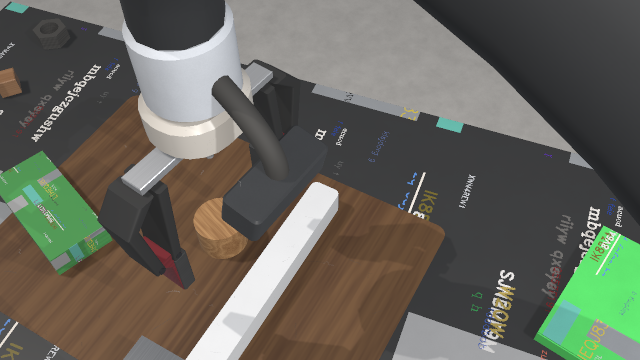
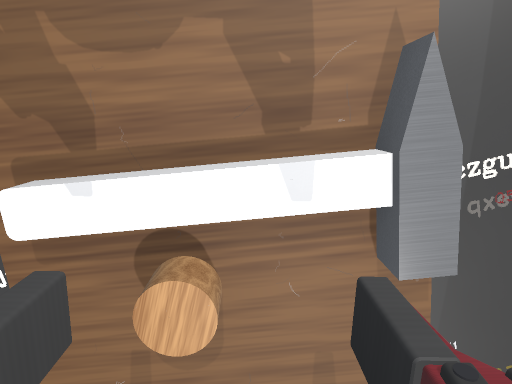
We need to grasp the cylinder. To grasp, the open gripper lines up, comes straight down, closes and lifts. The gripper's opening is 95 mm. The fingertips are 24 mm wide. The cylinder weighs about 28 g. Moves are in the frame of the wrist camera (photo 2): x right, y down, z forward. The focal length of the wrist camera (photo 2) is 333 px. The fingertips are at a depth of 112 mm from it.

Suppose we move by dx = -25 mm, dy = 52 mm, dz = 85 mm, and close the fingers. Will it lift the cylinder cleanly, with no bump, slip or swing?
No

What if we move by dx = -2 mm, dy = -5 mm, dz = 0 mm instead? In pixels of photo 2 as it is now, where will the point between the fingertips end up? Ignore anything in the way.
[208, 294]

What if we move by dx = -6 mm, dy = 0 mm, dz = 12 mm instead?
[202, 298]

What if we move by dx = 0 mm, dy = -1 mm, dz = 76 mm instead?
[230, 261]

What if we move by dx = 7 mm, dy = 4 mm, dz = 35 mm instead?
[239, 290]

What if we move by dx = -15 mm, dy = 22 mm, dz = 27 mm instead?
[185, 340]

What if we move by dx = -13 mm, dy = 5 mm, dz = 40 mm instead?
[195, 289]

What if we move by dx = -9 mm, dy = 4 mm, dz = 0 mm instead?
[186, 321]

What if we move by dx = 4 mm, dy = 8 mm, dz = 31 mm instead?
[232, 303]
